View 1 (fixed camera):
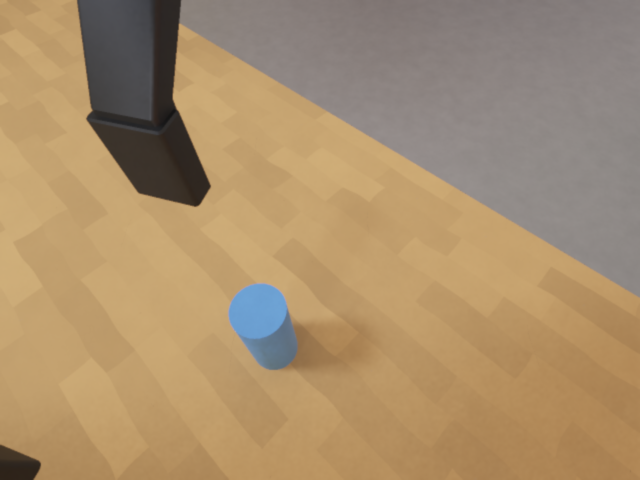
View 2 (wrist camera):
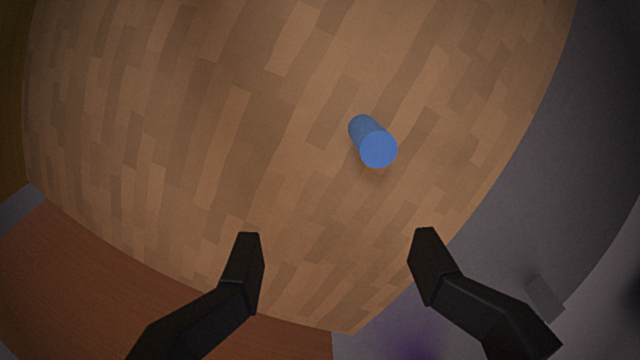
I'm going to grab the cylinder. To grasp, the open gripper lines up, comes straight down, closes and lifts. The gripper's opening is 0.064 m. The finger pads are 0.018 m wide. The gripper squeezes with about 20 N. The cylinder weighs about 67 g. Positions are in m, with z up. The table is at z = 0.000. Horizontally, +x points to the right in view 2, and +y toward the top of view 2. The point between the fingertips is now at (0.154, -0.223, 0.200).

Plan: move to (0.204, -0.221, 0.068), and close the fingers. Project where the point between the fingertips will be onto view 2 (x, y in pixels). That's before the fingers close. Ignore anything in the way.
(378, 145)

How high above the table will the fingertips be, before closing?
0.068 m

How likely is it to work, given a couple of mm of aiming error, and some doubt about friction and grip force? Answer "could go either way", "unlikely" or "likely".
likely
